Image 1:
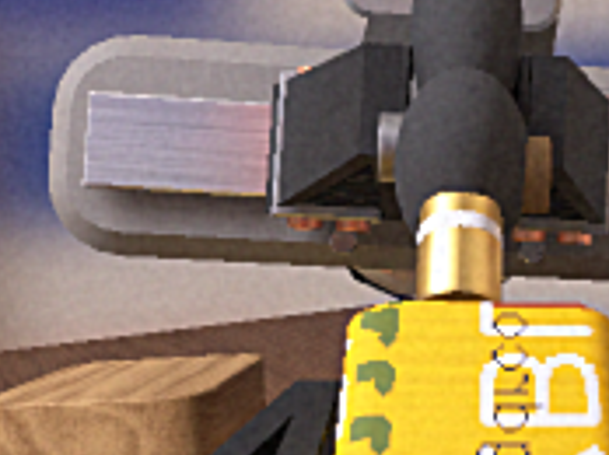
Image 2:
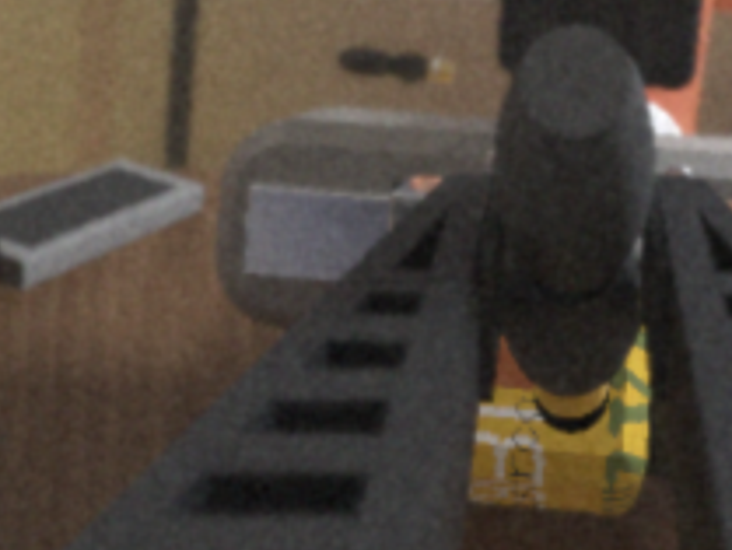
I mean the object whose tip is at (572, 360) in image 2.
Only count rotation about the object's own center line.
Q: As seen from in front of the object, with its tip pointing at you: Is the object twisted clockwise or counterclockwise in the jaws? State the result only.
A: Counterclockwise
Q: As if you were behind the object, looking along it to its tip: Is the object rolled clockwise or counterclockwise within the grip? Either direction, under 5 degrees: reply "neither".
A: neither
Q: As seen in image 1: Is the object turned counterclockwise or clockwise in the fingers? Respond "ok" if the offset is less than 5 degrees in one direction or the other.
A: ok
